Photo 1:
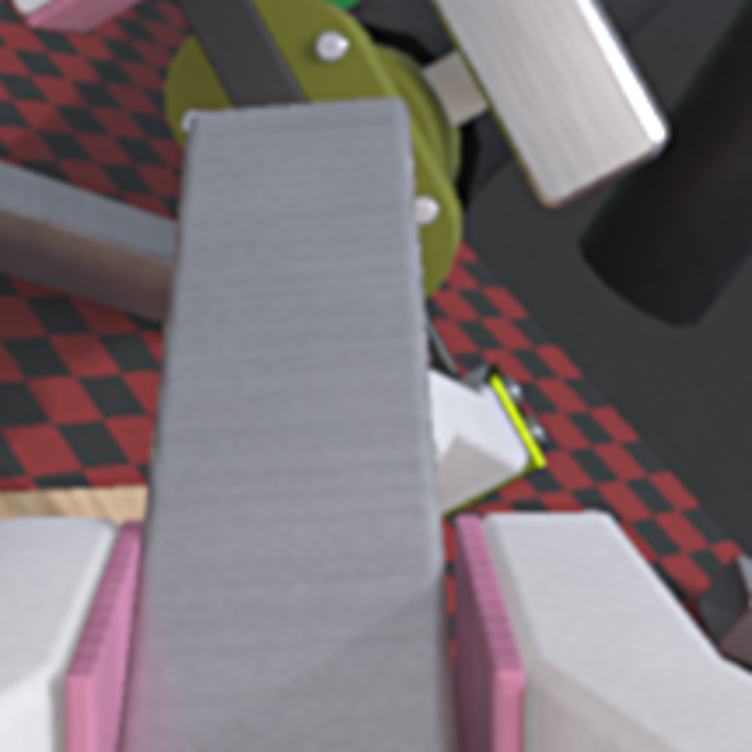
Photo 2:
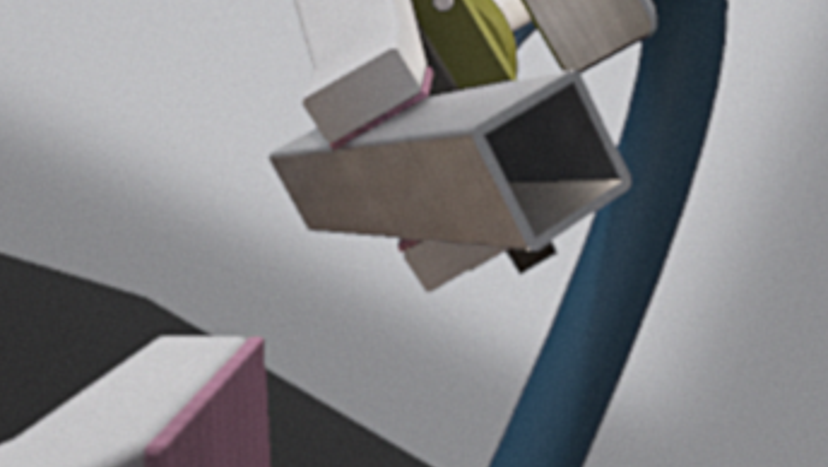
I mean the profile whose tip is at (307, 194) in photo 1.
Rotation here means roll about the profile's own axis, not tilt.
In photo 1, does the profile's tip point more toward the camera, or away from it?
away
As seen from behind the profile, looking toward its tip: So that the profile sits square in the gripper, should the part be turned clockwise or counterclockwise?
clockwise
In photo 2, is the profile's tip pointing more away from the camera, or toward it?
toward
